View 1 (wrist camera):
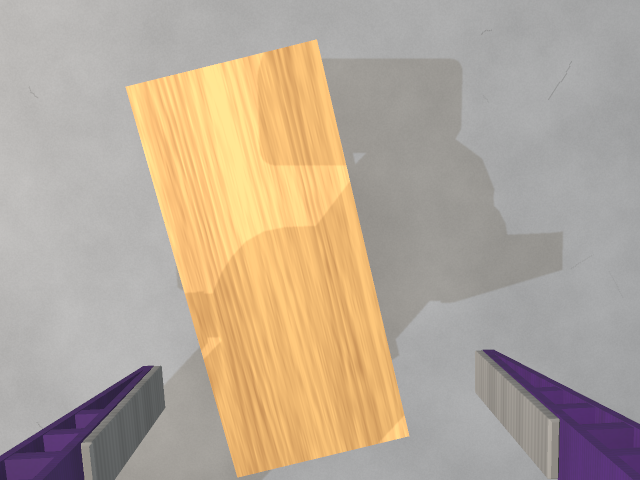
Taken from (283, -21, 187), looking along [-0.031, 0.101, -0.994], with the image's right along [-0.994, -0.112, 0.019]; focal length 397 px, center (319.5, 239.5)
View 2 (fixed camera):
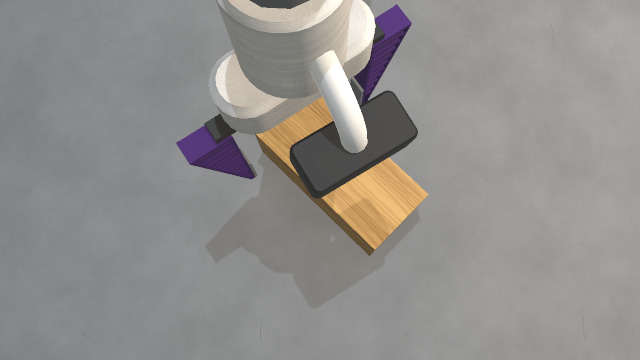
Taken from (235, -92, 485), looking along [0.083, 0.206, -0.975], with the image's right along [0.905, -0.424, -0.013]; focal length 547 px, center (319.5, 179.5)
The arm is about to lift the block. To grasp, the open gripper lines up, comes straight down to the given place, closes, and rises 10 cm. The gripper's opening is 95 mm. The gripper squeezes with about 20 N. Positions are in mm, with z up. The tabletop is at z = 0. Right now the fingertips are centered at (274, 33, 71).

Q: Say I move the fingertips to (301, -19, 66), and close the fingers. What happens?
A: The fingers miss it, and close on air.

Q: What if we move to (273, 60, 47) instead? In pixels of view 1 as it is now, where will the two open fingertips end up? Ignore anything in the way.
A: (185, 425) and (440, 412)

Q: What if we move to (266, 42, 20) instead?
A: (225, 353) and (442, 342)
